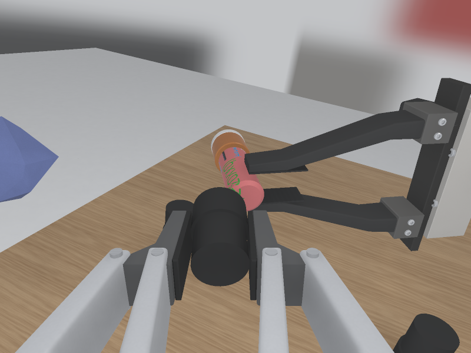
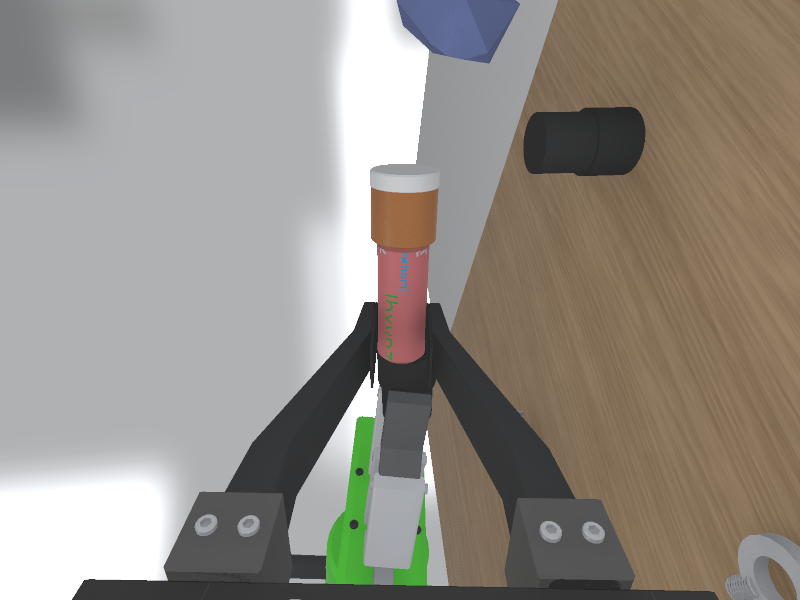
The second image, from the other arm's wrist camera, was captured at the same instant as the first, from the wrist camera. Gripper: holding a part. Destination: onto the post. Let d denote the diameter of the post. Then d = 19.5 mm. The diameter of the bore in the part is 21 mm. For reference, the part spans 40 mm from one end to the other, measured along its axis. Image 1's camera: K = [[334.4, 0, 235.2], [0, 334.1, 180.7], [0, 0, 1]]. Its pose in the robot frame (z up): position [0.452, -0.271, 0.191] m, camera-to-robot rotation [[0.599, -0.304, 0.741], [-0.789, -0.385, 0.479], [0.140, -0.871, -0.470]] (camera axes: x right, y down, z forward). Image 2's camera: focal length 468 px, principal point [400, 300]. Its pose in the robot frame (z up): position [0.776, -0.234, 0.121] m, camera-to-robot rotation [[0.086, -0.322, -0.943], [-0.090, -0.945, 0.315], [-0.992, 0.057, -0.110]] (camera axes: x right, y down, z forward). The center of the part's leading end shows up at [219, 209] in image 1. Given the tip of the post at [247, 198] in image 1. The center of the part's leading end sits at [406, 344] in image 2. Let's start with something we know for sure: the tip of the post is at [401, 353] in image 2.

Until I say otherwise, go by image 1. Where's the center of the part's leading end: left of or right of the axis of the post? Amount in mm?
16 mm left
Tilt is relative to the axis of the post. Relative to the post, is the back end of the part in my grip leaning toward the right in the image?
No
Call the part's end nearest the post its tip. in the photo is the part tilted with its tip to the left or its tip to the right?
right
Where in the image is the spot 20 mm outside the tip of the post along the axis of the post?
[255, 219]
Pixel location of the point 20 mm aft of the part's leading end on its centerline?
[219, 234]
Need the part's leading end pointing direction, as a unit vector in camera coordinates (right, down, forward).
[-0.05, -0.50, 0.87]
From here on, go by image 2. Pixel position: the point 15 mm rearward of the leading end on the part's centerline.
[407, 370]
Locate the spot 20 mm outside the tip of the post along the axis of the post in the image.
[400, 393]
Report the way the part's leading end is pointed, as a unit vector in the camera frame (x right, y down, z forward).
[-0.01, -0.85, -0.52]
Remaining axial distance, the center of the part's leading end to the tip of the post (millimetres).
5 mm
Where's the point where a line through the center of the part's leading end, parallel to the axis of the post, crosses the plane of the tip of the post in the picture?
[407, 335]
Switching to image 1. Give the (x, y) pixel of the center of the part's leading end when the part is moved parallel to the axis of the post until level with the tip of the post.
[218, 204]
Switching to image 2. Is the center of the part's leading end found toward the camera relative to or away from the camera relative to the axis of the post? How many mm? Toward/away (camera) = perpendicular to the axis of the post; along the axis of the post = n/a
15 mm away
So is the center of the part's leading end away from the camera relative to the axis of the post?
Yes
